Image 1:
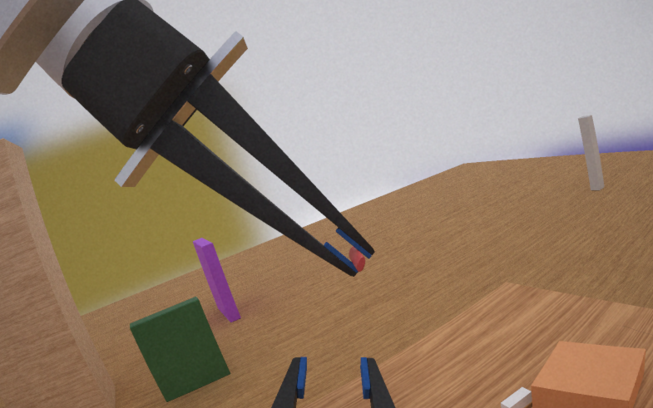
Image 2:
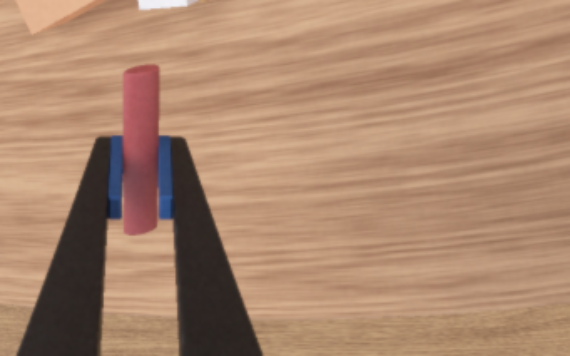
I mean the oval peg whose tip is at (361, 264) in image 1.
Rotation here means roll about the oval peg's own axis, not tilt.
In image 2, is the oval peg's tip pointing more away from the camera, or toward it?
Toward
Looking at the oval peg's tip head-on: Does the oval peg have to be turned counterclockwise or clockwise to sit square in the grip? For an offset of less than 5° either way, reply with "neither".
Clockwise
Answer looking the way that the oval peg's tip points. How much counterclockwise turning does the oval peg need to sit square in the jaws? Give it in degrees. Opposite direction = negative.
25
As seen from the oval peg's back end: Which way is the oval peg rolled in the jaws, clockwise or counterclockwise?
Clockwise
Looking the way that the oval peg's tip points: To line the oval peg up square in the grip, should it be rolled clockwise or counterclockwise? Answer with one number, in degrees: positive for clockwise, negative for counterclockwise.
-25
